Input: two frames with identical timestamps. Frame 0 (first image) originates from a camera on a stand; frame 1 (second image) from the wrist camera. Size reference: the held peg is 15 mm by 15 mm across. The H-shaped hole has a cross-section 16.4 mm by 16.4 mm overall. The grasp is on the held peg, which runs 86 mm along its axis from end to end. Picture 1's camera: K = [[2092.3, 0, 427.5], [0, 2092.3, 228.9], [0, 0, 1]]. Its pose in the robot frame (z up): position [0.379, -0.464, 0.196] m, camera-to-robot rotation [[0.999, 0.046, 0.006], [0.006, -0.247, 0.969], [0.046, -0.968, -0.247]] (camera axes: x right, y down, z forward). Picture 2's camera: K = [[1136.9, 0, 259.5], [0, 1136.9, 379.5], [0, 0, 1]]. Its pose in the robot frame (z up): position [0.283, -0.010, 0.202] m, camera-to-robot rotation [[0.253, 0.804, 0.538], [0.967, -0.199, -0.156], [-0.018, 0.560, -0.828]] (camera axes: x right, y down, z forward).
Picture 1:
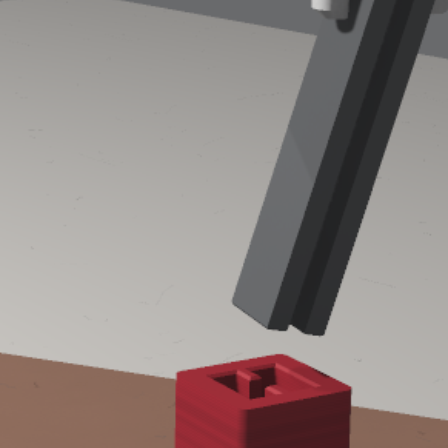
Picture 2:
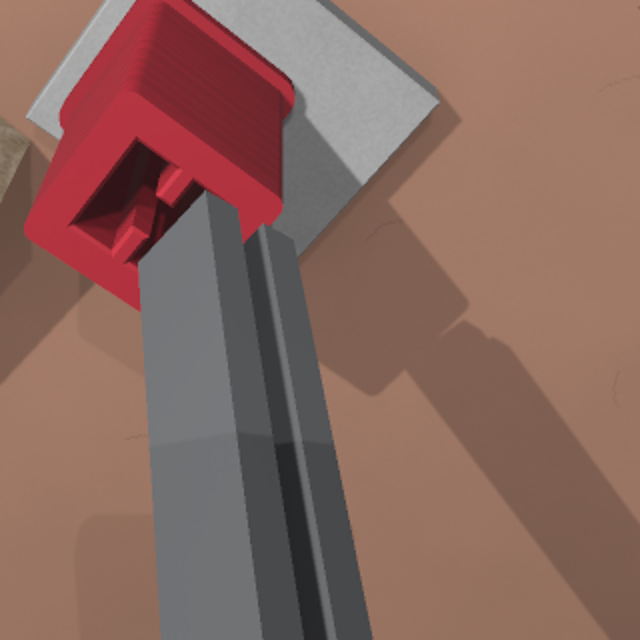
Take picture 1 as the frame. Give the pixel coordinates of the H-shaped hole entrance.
(263, 380)

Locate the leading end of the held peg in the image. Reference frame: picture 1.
(276, 320)

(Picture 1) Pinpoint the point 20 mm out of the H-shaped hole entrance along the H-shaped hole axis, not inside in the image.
(266, 289)

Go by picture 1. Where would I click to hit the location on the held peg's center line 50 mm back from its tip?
(349, 99)

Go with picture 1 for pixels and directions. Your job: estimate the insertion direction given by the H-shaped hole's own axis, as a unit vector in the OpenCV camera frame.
[-0.05, 0.97, 0.25]

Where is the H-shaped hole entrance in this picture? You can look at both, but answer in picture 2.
(152, 218)

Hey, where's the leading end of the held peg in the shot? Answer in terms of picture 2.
(215, 248)

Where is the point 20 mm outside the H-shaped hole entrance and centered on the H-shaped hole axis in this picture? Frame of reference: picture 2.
(137, 287)

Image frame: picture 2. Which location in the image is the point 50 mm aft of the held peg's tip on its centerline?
(256, 563)

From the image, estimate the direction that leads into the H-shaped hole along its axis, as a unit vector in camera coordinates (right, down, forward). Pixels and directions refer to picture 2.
[0.02, -0.56, 0.83]

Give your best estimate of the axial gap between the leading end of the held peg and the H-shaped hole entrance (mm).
10.4 mm

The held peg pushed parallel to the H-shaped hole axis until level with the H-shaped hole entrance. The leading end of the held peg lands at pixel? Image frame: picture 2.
(219, 214)

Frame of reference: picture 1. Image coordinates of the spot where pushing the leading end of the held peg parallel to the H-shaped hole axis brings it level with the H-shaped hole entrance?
(275, 367)

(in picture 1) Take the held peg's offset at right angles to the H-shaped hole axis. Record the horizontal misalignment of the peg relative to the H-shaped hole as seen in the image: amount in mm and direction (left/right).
2.5 mm right

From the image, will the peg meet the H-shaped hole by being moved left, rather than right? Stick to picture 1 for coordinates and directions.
Yes

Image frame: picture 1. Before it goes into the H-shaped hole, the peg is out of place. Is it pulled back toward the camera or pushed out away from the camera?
Pushed out

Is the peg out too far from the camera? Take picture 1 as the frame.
Yes

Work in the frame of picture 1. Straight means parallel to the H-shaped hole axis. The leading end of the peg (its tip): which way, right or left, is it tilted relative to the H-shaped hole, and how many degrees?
Left, 16°

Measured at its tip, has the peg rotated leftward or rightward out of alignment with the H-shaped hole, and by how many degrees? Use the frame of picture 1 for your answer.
Leftward, 16°

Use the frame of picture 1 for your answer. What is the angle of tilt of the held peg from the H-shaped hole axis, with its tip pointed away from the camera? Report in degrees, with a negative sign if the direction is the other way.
-3

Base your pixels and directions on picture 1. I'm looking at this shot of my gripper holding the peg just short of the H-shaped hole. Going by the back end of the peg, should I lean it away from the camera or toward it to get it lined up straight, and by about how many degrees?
Toward the camera, 3°
